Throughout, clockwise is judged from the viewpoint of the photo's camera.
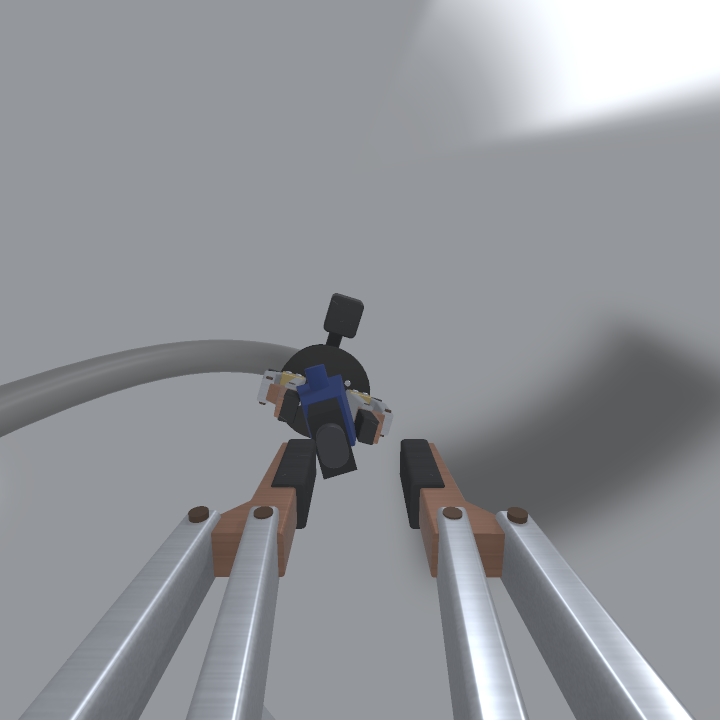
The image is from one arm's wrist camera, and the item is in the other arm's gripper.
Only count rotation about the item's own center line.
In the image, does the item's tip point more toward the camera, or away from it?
toward
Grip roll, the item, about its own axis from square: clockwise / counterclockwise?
counterclockwise
